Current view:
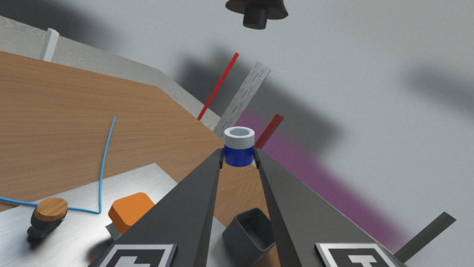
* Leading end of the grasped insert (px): [254, 26]
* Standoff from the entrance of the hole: 69.0 mm
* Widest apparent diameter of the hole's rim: 20 px
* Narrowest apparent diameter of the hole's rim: 7 px
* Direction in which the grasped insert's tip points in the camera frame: [-0.15, 0.94, 0.31]
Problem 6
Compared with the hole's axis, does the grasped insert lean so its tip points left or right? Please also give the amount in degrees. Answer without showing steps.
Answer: 7° left
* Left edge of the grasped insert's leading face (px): [243, 25]
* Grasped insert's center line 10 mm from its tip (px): [257, 6]
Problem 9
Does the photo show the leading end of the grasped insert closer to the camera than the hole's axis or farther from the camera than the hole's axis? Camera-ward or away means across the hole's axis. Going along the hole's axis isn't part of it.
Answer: Closer
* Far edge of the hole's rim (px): [239, 128]
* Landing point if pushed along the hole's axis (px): [248, 137]
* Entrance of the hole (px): [239, 131]
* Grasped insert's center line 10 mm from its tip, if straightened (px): [255, 6]
